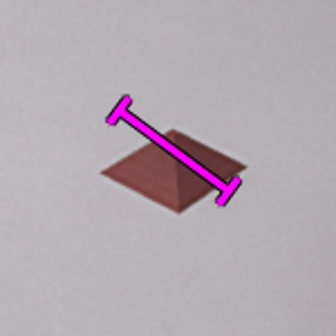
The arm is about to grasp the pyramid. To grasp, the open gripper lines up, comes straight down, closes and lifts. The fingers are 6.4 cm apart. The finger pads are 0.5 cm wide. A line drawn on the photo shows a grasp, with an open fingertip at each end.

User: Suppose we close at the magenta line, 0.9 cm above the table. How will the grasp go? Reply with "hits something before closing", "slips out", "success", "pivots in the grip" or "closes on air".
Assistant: slips out
